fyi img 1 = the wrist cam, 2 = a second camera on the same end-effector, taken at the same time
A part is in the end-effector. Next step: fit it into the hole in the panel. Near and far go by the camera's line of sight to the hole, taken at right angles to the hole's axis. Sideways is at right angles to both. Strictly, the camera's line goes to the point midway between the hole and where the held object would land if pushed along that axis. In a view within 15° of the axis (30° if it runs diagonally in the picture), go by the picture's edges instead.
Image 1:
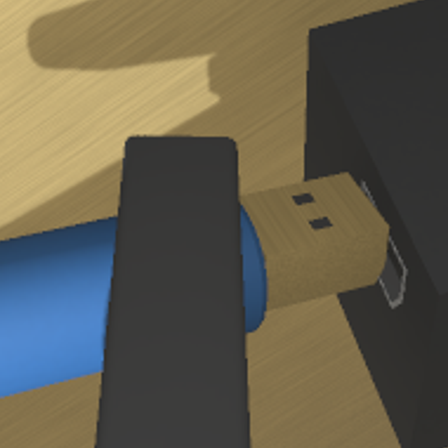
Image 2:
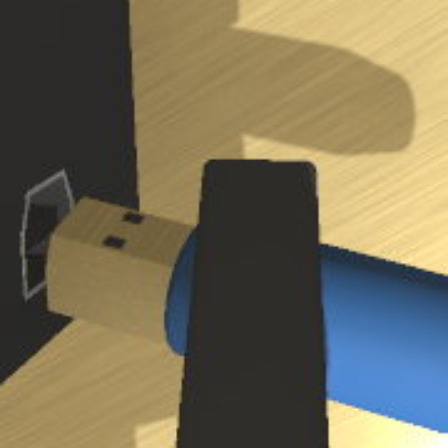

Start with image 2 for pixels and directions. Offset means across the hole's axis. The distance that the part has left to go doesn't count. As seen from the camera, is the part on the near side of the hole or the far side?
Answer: far
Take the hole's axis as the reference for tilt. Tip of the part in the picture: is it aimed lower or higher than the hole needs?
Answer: higher
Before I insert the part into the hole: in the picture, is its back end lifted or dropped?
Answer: Dropped
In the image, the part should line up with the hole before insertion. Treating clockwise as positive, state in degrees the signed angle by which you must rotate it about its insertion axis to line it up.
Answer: +17°
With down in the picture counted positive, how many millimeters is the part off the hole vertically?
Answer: 1.4 mm
